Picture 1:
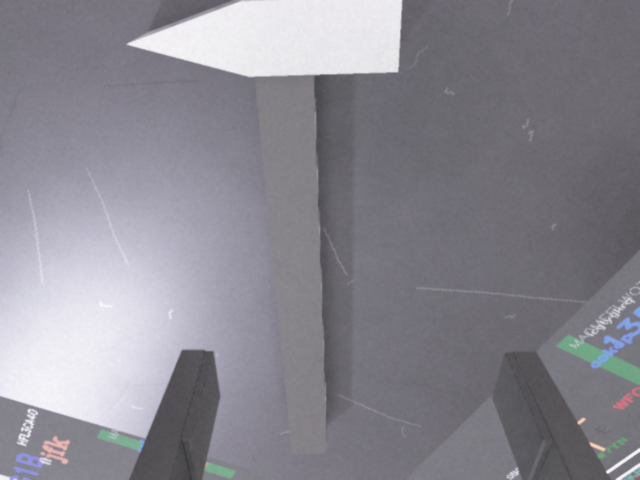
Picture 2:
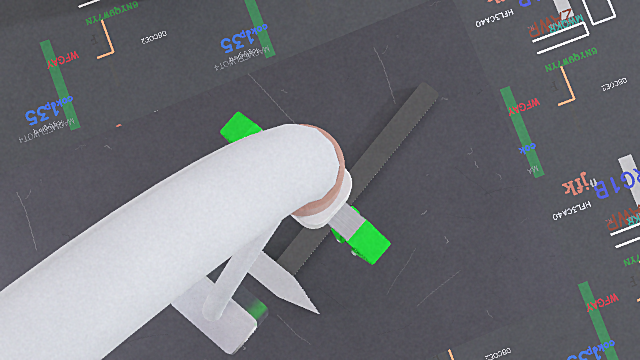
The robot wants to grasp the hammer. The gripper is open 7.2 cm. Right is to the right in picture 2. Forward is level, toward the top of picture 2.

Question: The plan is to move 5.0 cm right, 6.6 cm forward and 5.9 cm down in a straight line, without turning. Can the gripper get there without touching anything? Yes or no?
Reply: Yes
